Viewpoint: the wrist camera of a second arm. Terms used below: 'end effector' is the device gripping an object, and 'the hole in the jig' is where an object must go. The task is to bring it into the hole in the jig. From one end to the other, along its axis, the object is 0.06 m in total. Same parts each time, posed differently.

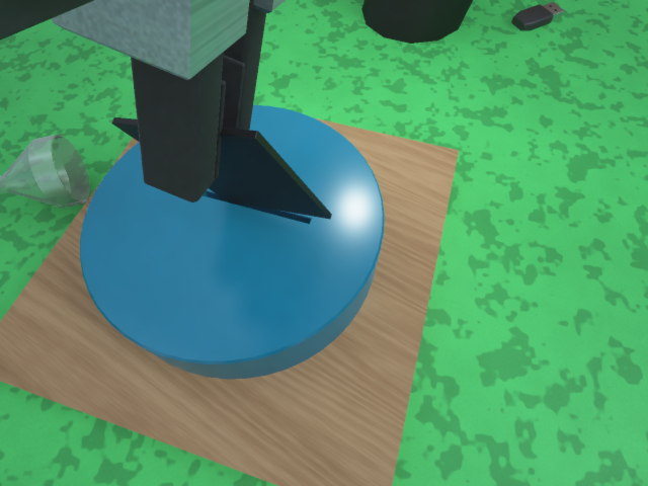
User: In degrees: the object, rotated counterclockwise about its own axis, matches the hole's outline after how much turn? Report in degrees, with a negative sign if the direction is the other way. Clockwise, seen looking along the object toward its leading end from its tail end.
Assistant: 1
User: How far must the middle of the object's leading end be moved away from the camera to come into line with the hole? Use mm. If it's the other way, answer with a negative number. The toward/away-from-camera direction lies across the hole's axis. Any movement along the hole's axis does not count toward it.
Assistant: 6.5
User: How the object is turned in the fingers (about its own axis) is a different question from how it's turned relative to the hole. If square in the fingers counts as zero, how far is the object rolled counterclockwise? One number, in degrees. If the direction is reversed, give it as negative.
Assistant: -8
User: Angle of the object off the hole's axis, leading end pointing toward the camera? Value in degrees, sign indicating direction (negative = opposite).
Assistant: -7
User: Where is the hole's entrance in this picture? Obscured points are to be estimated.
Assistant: (255, 206)
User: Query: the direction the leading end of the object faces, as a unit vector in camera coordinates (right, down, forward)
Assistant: [0.31, 0.26, 0.91]

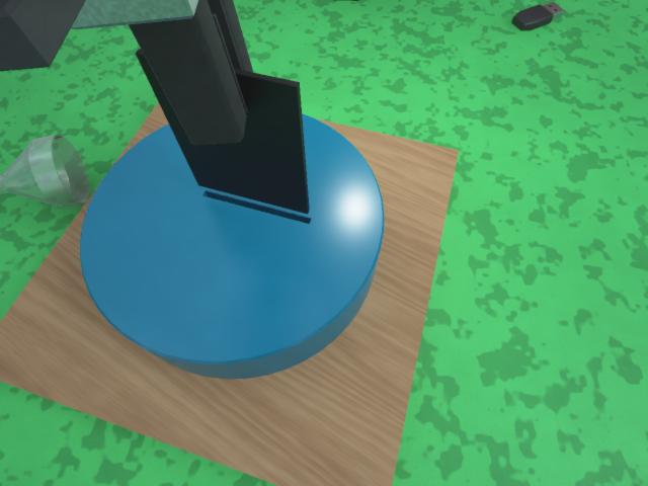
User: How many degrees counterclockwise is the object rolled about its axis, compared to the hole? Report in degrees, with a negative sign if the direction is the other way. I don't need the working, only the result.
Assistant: 0
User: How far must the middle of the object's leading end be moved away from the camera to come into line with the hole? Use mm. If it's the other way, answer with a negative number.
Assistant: 0.1
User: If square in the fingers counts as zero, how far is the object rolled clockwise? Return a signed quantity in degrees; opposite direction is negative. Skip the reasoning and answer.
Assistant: 17
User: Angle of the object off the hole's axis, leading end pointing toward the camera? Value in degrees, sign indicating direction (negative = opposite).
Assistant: 0
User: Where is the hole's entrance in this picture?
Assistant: (255, 206)
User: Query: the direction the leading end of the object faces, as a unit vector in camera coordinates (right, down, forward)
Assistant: [0.01, 0.48, 0.88]

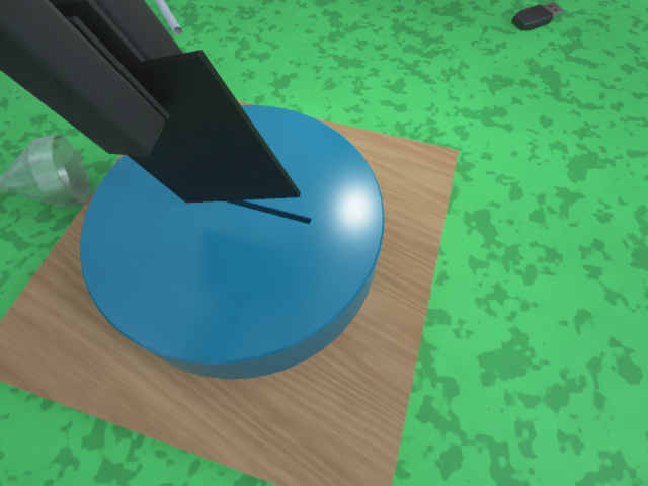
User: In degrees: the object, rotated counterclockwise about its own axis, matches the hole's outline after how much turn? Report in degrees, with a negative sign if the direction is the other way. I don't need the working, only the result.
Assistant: -9
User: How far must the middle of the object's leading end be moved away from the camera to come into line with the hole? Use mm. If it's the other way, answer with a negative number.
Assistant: 7.0
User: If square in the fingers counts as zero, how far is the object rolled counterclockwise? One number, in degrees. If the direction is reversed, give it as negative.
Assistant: 9
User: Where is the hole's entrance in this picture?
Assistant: (255, 206)
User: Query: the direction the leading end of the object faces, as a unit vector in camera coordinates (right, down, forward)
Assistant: [0.30, 0.40, 0.87]

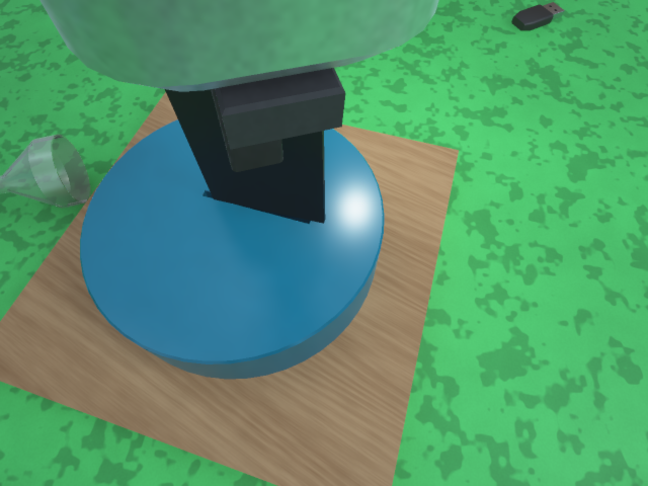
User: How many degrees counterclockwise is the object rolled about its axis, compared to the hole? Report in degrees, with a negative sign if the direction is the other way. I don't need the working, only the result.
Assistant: 3
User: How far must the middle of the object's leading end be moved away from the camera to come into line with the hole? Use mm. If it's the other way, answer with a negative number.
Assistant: 4.3
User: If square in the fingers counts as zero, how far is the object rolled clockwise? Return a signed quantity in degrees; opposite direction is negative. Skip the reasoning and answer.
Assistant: 32
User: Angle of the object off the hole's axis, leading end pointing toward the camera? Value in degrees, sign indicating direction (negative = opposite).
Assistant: 0
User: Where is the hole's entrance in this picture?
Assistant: (255, 206)
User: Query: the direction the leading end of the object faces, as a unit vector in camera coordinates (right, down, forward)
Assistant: [0.01, 0.48, 0.88]

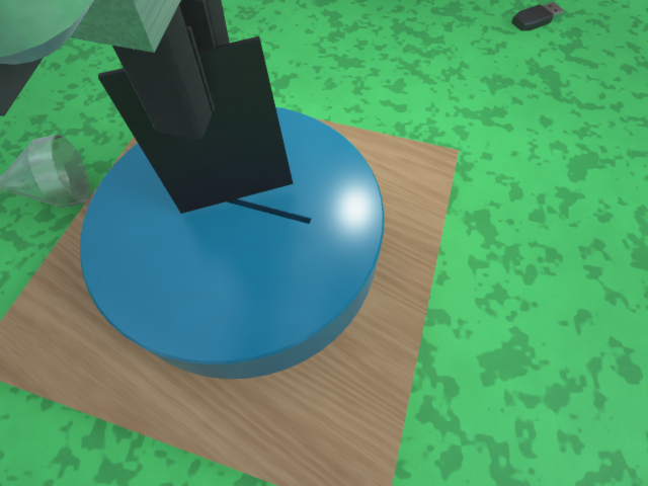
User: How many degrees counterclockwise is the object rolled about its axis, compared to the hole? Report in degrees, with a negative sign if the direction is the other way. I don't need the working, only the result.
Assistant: 33
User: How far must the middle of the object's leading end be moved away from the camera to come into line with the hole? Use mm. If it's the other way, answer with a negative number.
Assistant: -4.9
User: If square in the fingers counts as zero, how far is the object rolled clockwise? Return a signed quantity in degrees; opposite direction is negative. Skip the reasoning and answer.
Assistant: -27
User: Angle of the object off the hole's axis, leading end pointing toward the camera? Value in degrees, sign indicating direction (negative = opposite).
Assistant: 8
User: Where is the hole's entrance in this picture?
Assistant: (255, 206)
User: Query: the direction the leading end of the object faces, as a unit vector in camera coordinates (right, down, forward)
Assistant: [0.10, 0.58, 0.81]

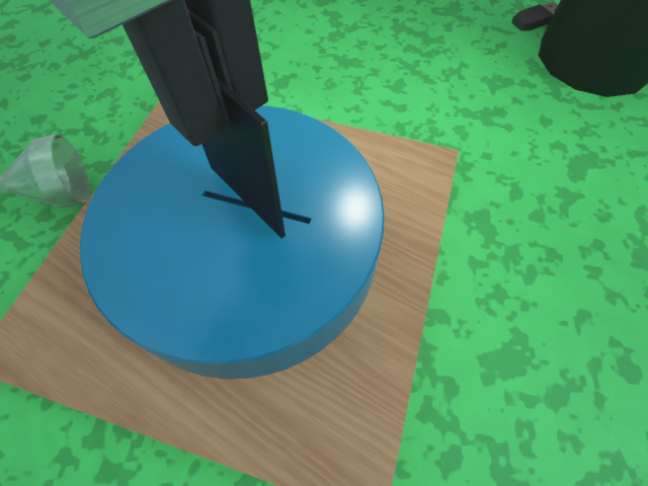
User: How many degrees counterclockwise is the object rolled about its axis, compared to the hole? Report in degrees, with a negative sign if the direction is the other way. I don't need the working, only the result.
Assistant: -30
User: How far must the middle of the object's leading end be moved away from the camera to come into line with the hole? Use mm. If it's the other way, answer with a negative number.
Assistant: -2.0
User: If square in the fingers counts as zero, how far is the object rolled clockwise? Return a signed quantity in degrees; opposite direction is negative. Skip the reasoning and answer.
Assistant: 0
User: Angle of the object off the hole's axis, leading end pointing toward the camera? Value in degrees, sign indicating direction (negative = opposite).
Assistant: -1
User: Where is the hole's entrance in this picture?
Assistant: (255, 206)
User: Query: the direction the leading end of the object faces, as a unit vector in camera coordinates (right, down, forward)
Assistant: [-0.01, 0.47, 0.88]

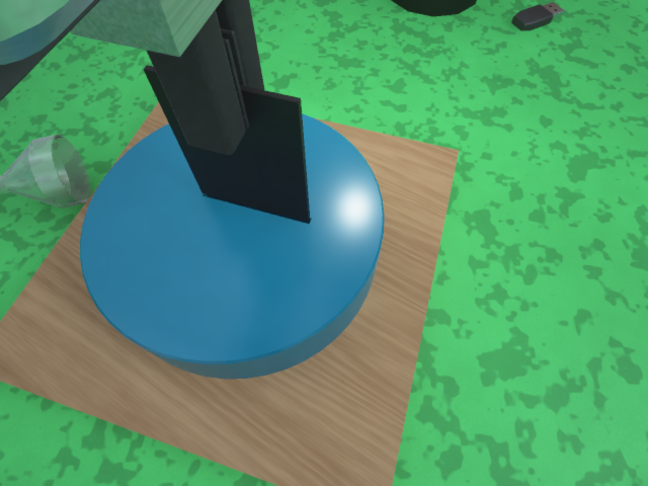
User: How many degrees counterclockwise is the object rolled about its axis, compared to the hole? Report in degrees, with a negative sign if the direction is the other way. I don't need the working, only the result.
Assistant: 0
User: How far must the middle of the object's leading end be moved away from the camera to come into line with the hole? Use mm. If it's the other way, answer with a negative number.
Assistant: 0.0
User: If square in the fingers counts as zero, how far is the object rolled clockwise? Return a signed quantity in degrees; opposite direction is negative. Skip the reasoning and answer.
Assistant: 0
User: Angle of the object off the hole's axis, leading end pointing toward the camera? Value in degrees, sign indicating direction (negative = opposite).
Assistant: 0
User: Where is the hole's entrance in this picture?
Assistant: (255, 206)
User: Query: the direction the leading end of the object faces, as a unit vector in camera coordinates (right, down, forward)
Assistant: [0.01, 0.48, 0.88]

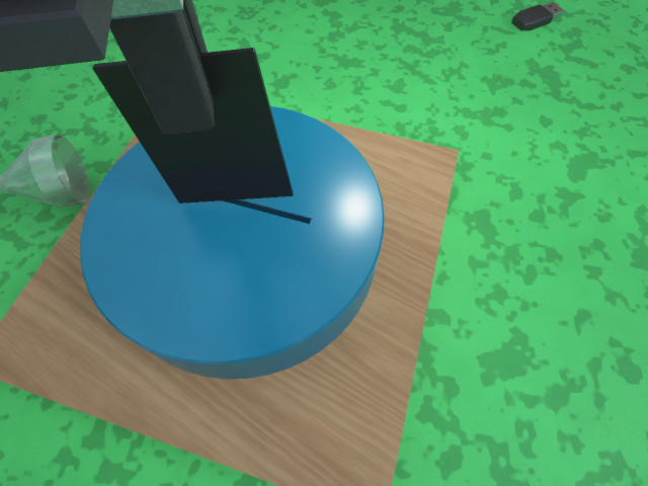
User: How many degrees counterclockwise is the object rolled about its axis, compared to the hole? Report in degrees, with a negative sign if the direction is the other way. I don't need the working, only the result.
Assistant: 17
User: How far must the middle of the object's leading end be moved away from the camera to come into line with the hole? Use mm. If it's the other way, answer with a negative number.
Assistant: -3.2
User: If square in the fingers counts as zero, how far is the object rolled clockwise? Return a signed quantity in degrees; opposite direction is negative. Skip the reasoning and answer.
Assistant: 10
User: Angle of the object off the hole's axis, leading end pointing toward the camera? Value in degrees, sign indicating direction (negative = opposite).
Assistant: 7
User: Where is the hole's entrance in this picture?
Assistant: (255, 206)
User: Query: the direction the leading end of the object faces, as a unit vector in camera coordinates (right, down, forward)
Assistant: [0.11, 0.56, 0.82]
